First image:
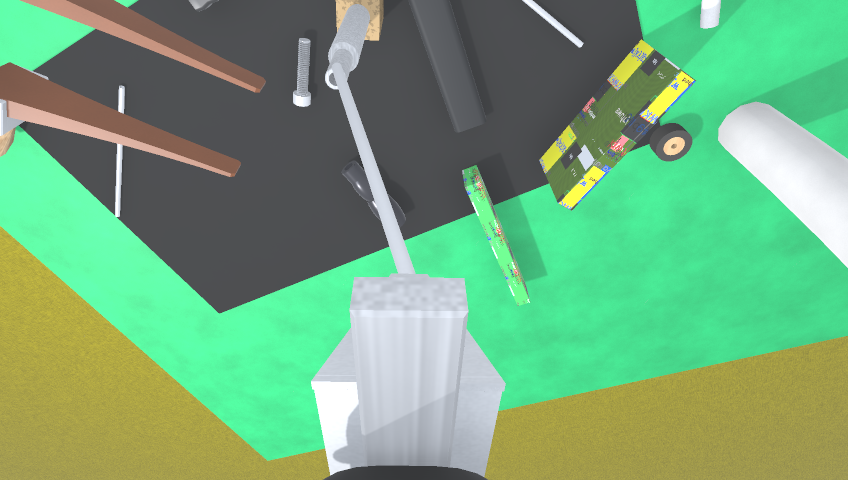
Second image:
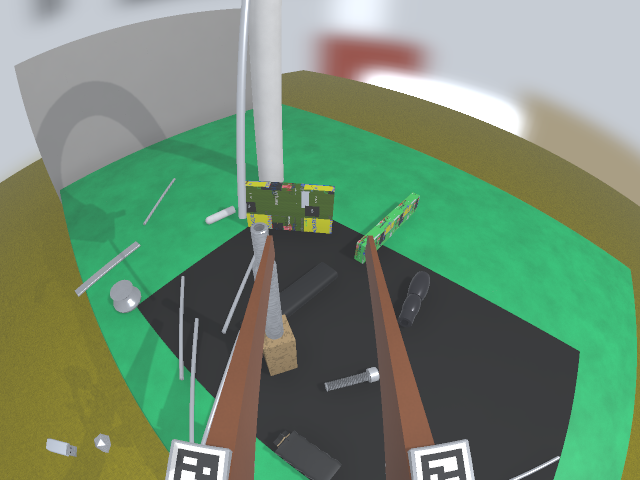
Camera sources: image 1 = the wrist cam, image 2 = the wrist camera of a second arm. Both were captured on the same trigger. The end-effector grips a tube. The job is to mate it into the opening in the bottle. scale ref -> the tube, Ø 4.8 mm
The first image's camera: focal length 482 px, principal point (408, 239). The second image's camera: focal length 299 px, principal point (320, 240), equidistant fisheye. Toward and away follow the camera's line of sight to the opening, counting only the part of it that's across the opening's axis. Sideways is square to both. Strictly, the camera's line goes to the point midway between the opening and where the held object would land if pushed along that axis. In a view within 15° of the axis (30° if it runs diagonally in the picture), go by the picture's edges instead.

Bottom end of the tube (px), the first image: (336, 67)
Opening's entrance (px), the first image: (335, 79)
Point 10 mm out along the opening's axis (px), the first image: (333, 86)
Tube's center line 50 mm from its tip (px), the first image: (356, 125)
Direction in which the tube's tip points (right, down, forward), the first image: [-0.26, -0.70, 0.67]
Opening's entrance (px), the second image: (259, 227)
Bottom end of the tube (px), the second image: (242, 217)
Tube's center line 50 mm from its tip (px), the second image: (240, 132)
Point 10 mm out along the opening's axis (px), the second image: (257, 214)
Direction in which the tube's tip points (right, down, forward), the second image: [-0.05, 0.91, 0.42]
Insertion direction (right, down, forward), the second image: [-0.04, 0.74, 0.67]
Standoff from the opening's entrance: 8.7 mm
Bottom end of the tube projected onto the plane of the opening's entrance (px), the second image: (244, 228)
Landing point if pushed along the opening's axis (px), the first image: (338, 61)
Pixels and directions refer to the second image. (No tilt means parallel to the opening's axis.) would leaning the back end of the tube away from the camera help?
no
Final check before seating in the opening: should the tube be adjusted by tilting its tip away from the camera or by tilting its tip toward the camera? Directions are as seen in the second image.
It should be adjusted by tilting its tip 17° away from the camera.
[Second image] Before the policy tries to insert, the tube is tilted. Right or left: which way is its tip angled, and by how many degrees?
Left, 6 degrees
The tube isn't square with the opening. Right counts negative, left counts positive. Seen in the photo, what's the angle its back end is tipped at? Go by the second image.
-6°
